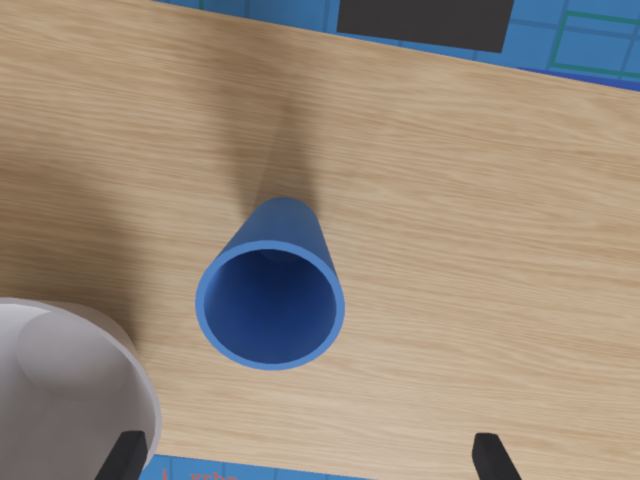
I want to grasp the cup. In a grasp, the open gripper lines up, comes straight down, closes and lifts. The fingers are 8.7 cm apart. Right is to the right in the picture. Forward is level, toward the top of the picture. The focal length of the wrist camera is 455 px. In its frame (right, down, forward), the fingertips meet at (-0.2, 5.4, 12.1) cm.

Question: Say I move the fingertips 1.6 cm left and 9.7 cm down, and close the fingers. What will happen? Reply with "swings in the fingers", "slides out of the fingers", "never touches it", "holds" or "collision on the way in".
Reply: holds

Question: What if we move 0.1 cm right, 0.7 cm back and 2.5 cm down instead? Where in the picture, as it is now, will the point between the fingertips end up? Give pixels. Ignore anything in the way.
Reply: (313, 397)
